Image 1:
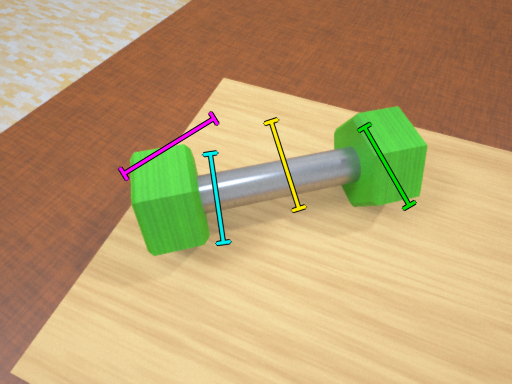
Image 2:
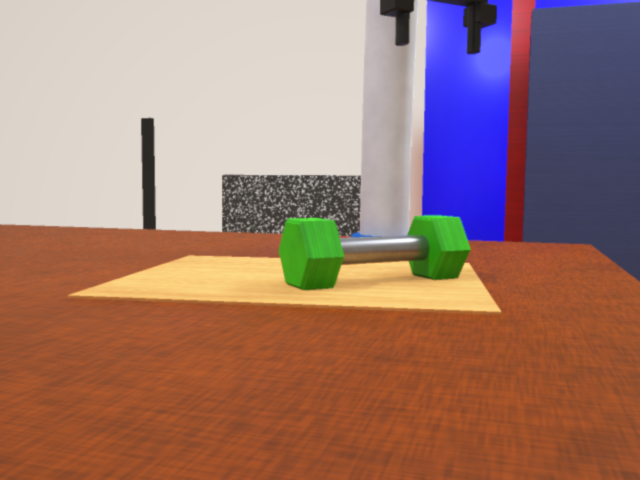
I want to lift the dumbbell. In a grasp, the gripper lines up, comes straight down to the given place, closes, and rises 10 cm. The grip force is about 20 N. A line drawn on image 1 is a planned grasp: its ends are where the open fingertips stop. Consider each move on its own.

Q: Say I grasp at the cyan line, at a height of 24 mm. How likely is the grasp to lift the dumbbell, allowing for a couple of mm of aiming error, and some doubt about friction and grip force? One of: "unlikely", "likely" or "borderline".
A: unlikely

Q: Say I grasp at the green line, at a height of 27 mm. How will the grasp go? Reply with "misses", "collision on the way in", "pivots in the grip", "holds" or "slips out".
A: collision on the way in
